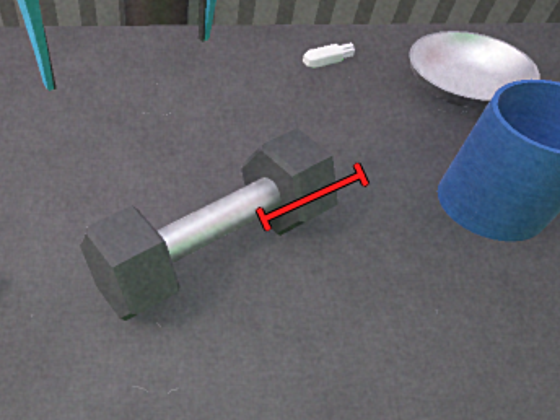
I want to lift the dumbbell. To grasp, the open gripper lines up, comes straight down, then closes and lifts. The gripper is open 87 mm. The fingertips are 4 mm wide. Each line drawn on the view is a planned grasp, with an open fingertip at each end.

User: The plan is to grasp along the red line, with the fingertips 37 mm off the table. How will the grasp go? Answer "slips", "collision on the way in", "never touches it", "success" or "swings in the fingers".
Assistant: slips
